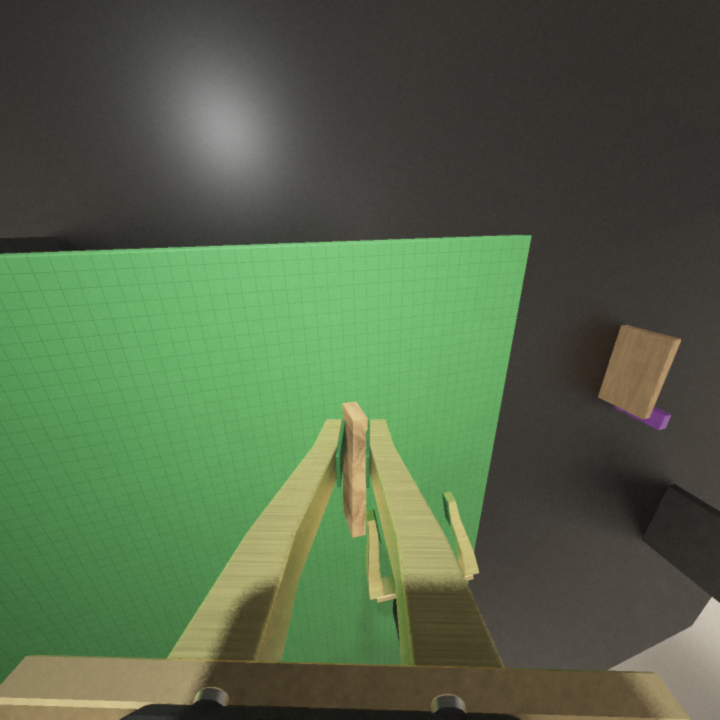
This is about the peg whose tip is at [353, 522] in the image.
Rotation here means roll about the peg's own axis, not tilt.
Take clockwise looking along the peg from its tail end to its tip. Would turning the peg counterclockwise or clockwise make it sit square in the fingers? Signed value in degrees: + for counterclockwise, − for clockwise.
-19
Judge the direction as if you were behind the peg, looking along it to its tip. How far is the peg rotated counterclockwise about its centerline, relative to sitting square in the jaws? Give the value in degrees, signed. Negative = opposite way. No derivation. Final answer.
19
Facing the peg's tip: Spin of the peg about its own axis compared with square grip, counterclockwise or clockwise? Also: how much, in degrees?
19° clockwise
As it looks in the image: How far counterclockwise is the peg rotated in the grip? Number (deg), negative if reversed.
19
